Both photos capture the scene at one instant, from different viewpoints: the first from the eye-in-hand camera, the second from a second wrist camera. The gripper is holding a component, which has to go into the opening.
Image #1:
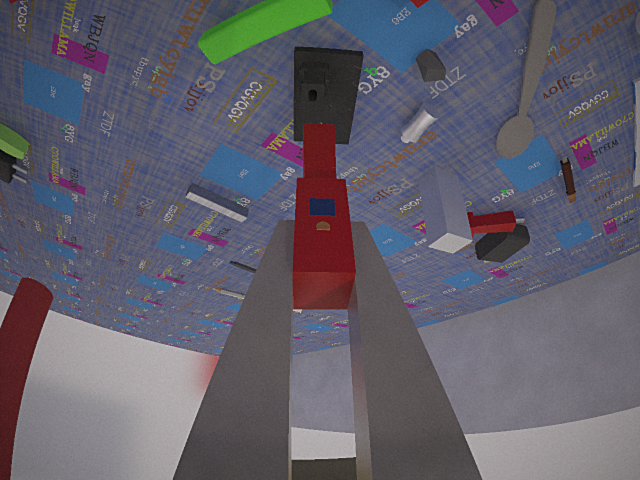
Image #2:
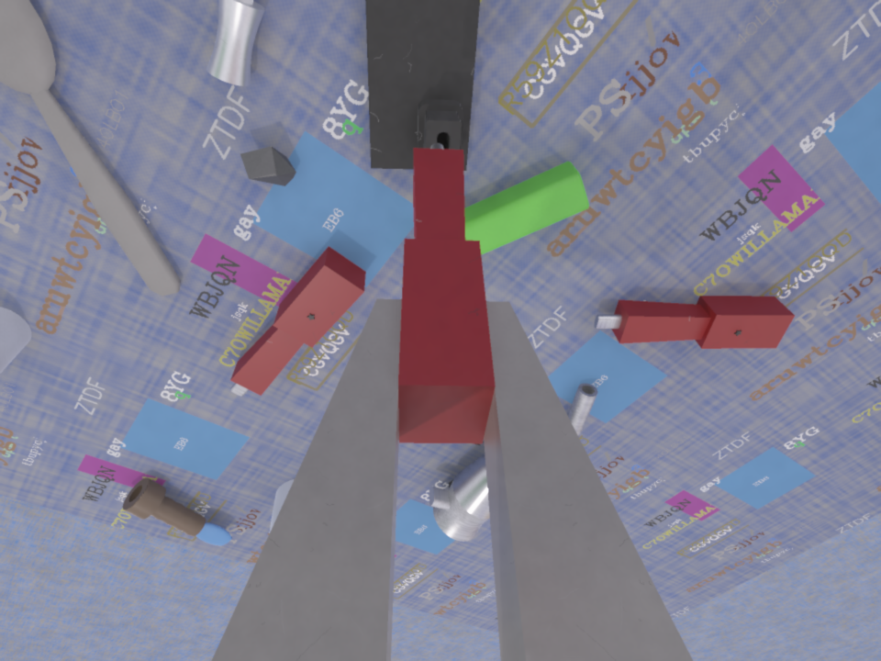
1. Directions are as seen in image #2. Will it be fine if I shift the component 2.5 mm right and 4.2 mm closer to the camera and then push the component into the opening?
No. That move goes the wrong way. Tilt the component's rear end 5 deg right and 11 deg closer to the camera, pivoting on its leading end. Move the component 2.5 mm right and 4.2 mm farther from the camera. Then push it straight in.
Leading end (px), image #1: [317, 127]
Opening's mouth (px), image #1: [312, 96]
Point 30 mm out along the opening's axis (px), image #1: [309, 136]
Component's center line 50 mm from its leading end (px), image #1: [319, 198]
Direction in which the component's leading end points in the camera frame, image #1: [-0.02, -0.75, 0.66]
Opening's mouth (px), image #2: [442, 144]
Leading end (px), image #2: [436, 154]
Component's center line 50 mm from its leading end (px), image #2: [439, 270]
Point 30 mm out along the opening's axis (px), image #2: [451, 178]
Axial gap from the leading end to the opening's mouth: 19.9 mm
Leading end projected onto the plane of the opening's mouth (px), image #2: [432, 133]
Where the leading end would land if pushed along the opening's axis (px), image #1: [319, 101]
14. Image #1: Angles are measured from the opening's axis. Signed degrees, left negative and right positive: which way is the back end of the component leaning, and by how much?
+2°
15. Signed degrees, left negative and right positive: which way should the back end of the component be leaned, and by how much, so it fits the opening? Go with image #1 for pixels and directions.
-2°
